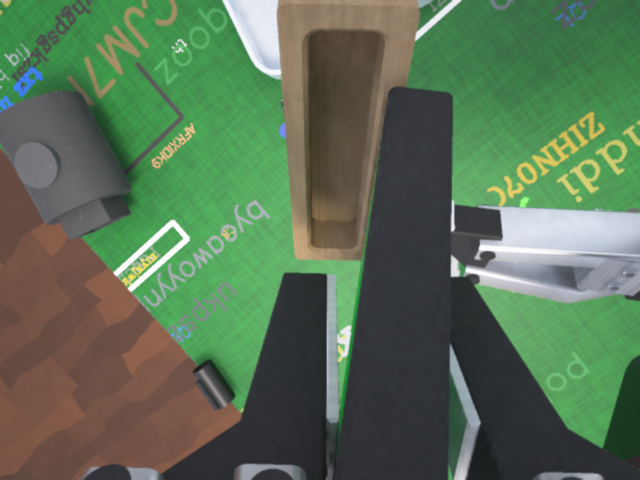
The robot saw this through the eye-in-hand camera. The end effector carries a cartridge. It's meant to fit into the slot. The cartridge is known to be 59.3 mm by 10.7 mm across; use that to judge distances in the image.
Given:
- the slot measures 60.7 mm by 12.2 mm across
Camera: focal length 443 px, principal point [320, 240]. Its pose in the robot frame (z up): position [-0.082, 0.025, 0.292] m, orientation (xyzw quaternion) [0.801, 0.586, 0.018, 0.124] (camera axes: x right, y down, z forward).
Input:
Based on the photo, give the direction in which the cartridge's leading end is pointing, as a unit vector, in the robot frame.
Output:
[-0.62, 0.30, -0.73]
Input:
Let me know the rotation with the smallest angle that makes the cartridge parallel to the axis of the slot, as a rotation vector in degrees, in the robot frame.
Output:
[-6, 2, 6]
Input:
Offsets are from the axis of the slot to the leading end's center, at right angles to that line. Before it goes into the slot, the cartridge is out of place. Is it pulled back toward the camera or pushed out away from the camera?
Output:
Pushed out
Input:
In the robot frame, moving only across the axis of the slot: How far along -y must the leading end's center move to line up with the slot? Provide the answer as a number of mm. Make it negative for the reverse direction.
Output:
9.8
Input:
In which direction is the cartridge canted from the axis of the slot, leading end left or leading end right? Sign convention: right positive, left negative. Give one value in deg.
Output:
9
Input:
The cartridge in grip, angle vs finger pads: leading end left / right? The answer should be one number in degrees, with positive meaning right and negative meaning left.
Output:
9
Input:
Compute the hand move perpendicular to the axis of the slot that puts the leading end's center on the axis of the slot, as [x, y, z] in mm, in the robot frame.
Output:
[-9.1, -9.8, 6.2]
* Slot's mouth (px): [338, 172]
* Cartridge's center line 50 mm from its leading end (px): [370, 444]
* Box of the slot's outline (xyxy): [306, 33, 387, 251]
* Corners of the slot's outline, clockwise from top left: [306, 33], [387, 34], [357, 251], [311, 250]
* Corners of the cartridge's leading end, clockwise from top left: [392, 86], [450, 93], [397, 269], [362, 264]
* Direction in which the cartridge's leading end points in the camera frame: [0.17, -0.82, 0.55]
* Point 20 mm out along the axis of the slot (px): [338, 253]
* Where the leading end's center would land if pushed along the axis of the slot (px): [395, 195]
